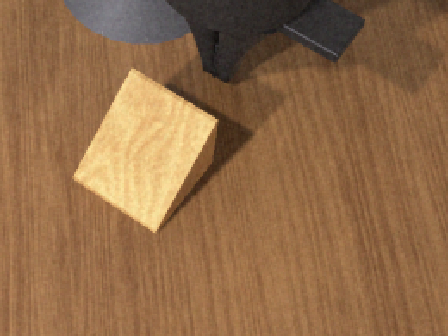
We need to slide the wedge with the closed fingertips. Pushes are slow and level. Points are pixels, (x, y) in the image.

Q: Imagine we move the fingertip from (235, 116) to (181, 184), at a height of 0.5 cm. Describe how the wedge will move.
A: It slides, and turns clockwise by about 45° (seen from above).

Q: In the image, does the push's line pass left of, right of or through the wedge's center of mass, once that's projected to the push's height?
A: Right of it

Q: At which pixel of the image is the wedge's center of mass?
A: (152, 146)

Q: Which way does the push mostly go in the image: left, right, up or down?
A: down
